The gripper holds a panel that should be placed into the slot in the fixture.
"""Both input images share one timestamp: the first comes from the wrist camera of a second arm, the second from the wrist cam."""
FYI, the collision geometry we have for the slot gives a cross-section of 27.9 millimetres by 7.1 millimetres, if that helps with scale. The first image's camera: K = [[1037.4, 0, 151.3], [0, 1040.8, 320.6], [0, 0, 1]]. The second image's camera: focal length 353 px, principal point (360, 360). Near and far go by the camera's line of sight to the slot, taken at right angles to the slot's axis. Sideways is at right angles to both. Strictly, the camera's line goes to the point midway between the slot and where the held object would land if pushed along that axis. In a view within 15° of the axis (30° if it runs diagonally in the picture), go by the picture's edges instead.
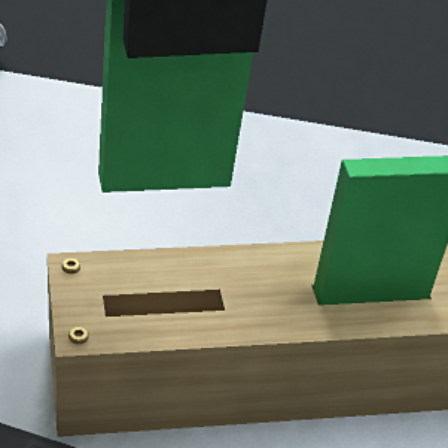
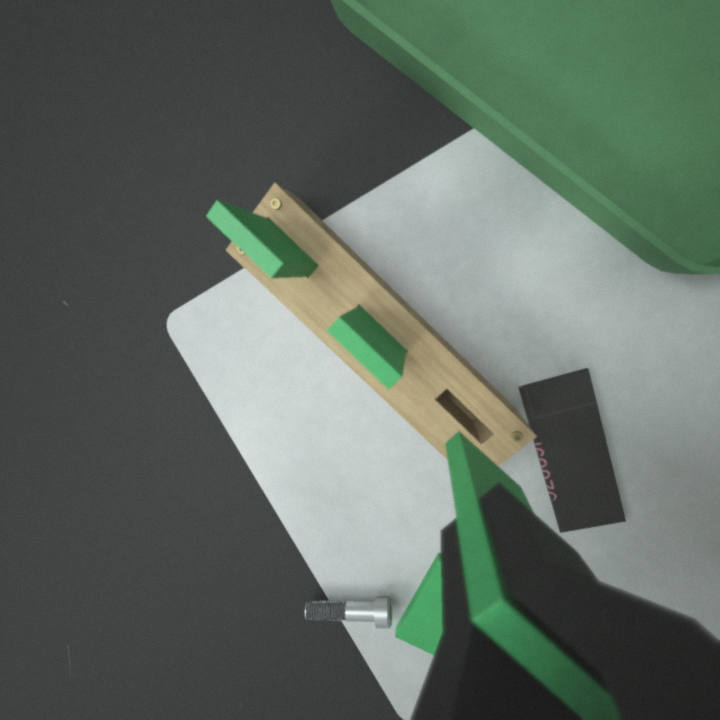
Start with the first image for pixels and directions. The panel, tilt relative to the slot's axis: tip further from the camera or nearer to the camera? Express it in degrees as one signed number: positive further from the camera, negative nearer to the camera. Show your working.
If it were straight, the panel would be seen about 52° from end-on
It's seen about 51° from end-on
Its rear end leans 52 - 51 = 1° nearer to the camera, so its tip points further from the camera
=> 1
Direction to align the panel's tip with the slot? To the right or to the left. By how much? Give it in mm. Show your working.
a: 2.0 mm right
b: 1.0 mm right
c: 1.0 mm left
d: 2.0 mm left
Tip at (164, 180), slot at (163, 302)
Gap along the axis ≈ 35.8 mm
Pushed straight in, it lands at (155, 303)
Its miss has a component of 8.5 px to the left
Scale that way ≈ 4.3 px/mm
Offset = 8.5 / 4.3 = 2.0 mm
=> a
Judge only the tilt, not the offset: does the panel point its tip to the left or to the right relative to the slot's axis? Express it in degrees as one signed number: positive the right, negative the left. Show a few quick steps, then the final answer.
Tip at (164, 180)
20 mm back along its center line: (173, 99)
If it were straight, that would be at (170, 98)
The difference has a component of 2.6 px to the right
At about 5.16 px/mm, that's 2.6 / 5.16 = 0.5 mm
Its rear end leans asin(0.5 / 20) = 1° that way, so its tip points to the left
=> -1
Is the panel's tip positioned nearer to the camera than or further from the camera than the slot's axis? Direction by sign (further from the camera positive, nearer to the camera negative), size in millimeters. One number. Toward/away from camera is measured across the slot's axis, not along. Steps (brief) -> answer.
The first image: tip at (164, 180), slot at (163, 302)
The second image: tip at (482, 464), slot at (464, 416)
Let g be the gap along the axis, d the offset away from the first image's camera, and s the offset to the right in the first image
s ≈ -2.0 mm
In the first image it looks 25.2 mm out along the axis: 0.71 g + 0.7 d = 25.2
In the second image it looks 1.0 mm across the axis (right is positive): -0.96 d - 0.29 s = 1.0
Solving: g = 35.9 mm, d = -0.4 mm
=> -0.4
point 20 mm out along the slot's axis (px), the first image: (169, 237)
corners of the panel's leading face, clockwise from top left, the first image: (98, 174), (224, 168), (230, 187), (101, 193)
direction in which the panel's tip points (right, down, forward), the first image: [-0.08, 0.69, 0.72]
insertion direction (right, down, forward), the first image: [-0.05, 0.70, 0.71]
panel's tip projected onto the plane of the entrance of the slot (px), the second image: (467, 419)
